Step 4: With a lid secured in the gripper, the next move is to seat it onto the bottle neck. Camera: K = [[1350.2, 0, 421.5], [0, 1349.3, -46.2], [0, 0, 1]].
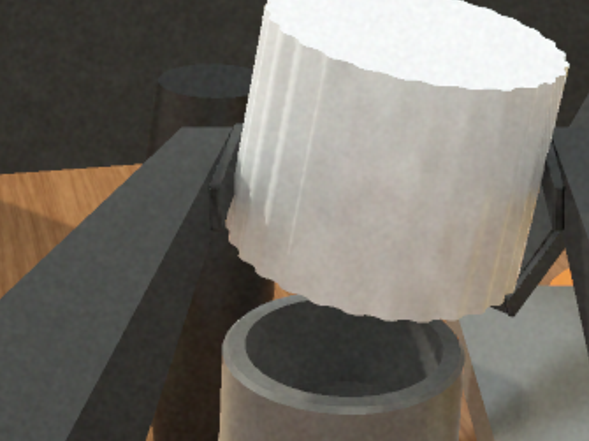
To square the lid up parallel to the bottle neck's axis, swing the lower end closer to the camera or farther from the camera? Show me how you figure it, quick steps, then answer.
If it were straight, the lid would be seen about 66° from end-on
It's seen about 64° from end-on
Its rear end leans 66 - 64 = 2° closer to the camera, so its lower end points farther from the camera
=> closer
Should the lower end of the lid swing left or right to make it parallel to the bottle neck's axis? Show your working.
Lower end at (373, 243)
20 mm back along its center line: (405, 92)
If it were straight, that would be at (382, 88)
The difference has a component of 22.4 px right
At about 8.38 px/mm, that's 22.4 / 8.38 = 2.7 mm
Its rear end leans asin(2.7 / 20) = 8° that way, so its lower end points left
=> right
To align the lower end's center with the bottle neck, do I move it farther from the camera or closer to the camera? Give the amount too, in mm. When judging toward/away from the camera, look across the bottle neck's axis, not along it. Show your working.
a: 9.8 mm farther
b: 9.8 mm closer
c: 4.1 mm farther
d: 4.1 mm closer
Lower end at (373, 243), bottle neck at (344, 343)
Gap along the axis ≈ 11.4 mm
Pushed straight on, it lands at (368, 328)
Its miss has a component of 16.4 px farther from the camera
Scale that way ≈ 3.98 px/mm
Offset = 16.4 / 3.98 = 4.1 mm
=> d
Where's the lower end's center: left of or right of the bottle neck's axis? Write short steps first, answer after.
Lower end at (373, 243), bottle neck at (344, 343)
Gap along the axis ≈ 11.4 mm
Pushed straight on, it lands at (368, 328)
Its miss has a component of 22.4 px right
Scale that way ≈ 8.14 px/mm
Offset = 22.4 / 8.14 = 2.8 mm
=> right
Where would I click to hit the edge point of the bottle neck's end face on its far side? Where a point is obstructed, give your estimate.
(348, 291)
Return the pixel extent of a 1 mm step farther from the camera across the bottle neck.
4.1
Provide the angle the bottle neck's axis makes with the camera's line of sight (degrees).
62°
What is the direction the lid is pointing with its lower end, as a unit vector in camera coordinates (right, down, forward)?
[-0.20, 0.95, 0.23]
